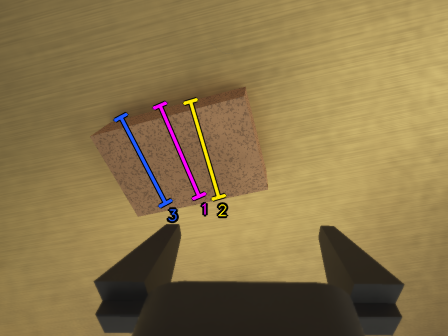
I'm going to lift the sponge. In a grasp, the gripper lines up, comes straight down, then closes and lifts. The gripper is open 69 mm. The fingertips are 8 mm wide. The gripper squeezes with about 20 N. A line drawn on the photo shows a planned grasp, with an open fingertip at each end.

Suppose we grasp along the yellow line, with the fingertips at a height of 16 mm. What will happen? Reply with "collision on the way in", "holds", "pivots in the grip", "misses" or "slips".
holds
